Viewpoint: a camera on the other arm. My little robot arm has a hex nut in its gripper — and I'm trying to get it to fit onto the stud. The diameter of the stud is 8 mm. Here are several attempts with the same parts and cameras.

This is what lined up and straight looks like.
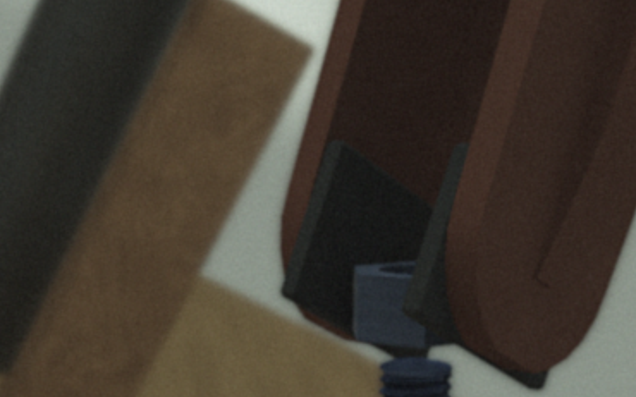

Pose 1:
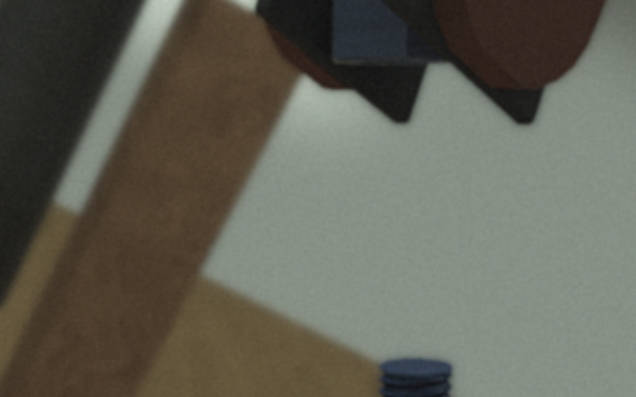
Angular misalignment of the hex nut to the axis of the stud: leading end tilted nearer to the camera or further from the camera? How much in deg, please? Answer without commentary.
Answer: 0°
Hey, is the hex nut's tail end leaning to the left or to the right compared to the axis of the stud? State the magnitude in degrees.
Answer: 0°
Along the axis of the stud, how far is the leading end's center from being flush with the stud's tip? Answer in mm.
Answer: 29.6 mm

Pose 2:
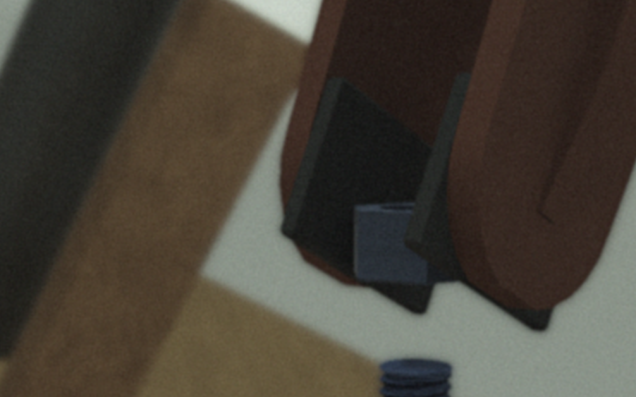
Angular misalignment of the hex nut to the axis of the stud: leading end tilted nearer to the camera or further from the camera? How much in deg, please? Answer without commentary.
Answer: 0°
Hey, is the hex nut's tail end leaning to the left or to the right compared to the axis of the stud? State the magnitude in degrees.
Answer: 0°
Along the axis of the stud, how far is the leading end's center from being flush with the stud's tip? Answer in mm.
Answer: 9.0 mm

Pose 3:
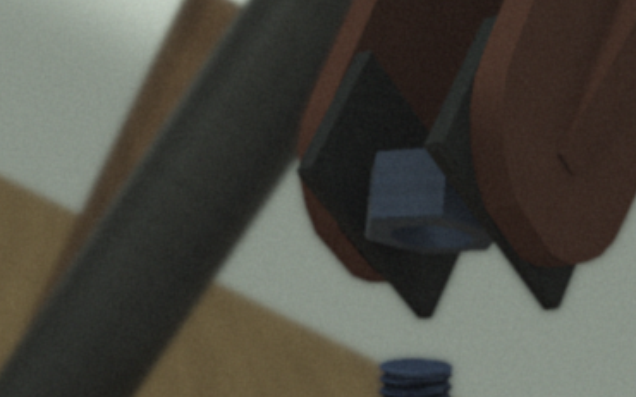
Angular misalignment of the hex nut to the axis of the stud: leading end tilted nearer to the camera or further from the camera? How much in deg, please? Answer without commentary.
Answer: 20° nearer
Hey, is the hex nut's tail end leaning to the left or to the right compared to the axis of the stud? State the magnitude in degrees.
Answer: 4° right
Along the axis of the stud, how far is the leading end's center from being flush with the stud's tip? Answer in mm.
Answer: 13.0 mm

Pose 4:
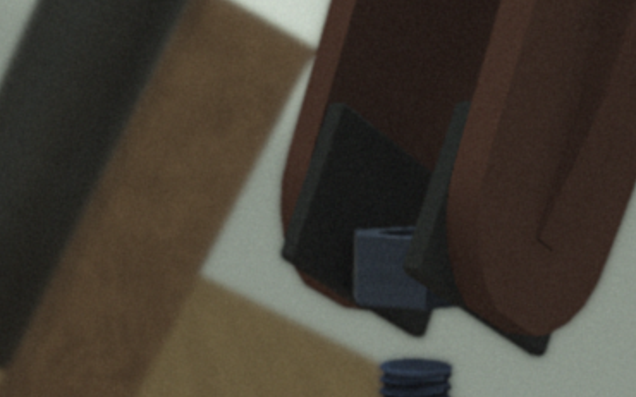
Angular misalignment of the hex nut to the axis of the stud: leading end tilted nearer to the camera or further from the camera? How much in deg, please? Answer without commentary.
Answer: 0°
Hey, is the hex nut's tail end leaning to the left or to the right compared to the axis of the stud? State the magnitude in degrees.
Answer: 0°
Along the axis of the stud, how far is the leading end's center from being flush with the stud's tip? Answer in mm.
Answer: 6.5 mm

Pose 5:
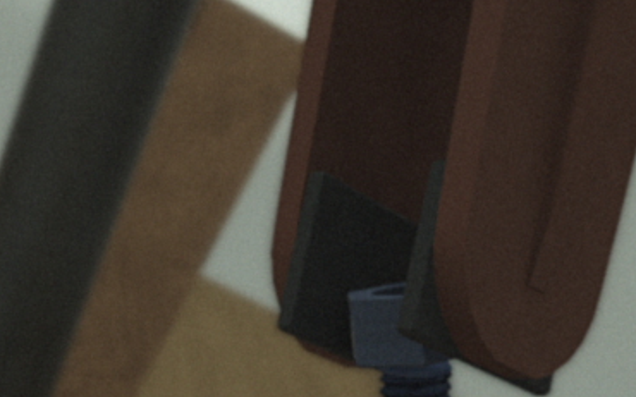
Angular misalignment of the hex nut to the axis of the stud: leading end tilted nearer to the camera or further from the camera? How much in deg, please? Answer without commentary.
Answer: 1° nearer
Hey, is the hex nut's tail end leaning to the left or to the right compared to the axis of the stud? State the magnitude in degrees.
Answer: 6° left
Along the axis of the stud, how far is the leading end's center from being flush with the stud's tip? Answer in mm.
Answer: 0.9 mm

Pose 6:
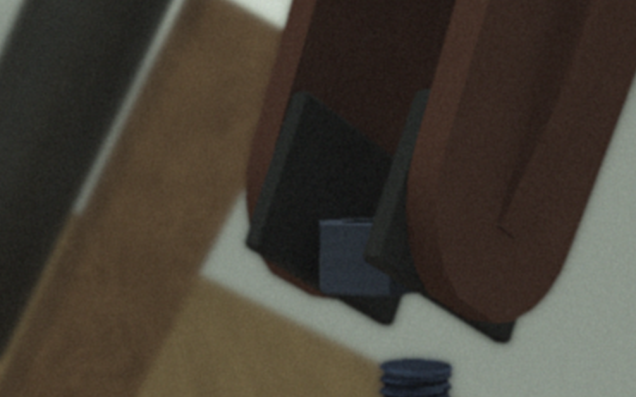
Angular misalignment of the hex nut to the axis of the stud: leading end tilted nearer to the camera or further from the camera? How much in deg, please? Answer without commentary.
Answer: 1° nearer
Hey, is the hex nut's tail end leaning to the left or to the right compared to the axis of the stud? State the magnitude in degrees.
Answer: 1° left
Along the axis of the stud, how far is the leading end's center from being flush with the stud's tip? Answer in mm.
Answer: 7.6 mm

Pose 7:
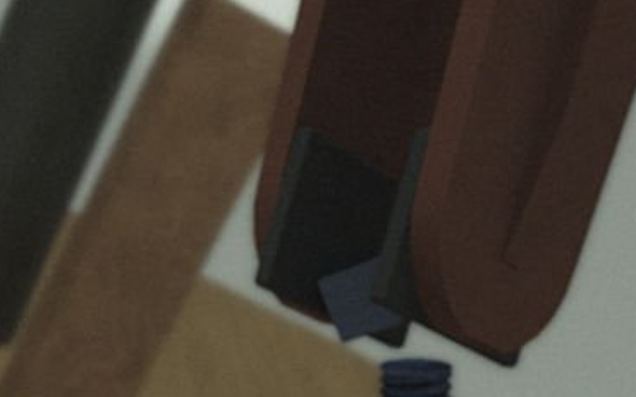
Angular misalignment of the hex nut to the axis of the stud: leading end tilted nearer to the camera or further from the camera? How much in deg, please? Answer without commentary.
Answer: 6° nearer
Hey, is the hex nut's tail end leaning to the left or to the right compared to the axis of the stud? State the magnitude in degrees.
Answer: 22° left
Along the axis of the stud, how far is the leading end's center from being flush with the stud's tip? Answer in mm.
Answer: 4.4 mm
